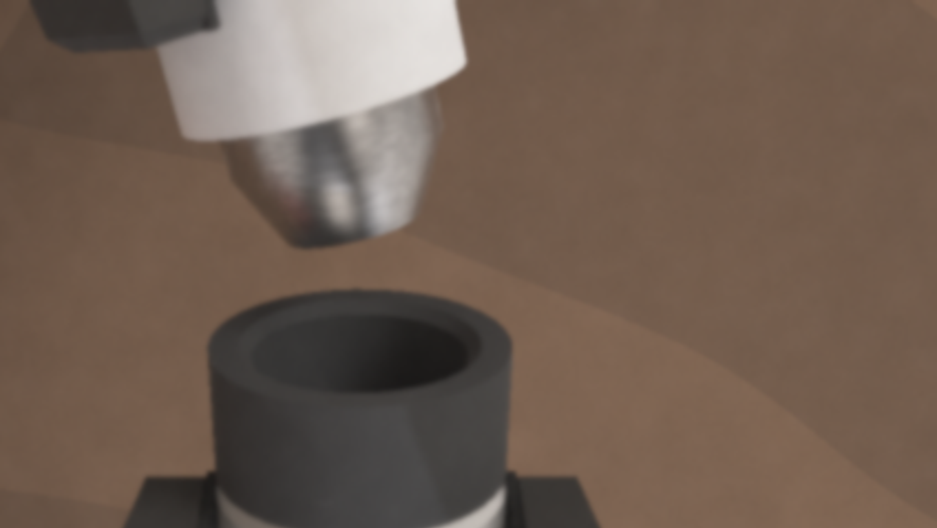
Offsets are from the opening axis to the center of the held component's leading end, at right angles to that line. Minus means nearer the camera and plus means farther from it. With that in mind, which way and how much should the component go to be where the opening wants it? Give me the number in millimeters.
-3.0 mm

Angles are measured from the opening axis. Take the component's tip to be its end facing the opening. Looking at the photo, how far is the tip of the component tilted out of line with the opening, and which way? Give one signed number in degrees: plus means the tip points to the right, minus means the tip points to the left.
13°

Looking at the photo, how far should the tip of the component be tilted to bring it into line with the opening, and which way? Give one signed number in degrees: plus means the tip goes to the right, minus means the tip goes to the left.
-13°

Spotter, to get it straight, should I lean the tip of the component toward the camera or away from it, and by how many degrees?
Away from the camera, 4°

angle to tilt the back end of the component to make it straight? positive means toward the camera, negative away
+4°
